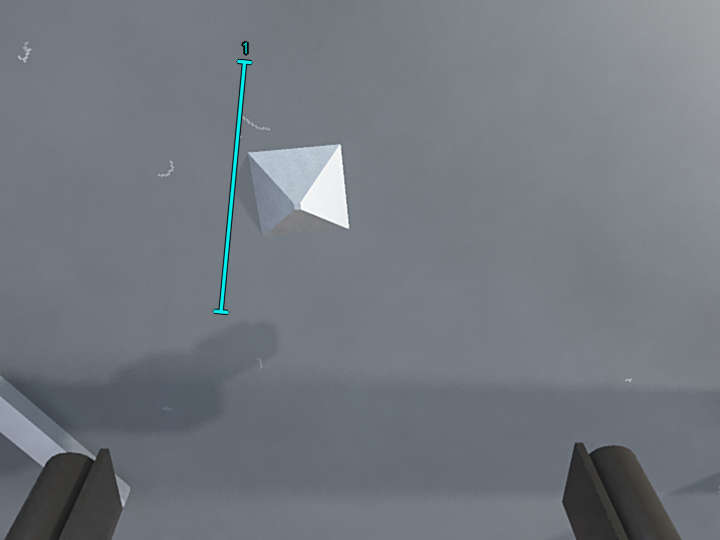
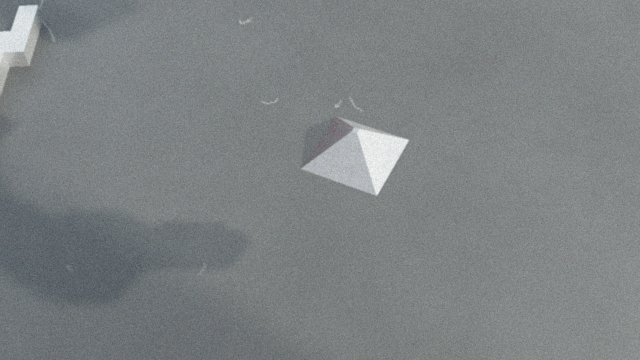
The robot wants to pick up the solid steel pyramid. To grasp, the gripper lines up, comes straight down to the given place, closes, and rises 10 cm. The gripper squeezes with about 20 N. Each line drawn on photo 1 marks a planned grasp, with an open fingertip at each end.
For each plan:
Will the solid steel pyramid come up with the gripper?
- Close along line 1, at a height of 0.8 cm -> No
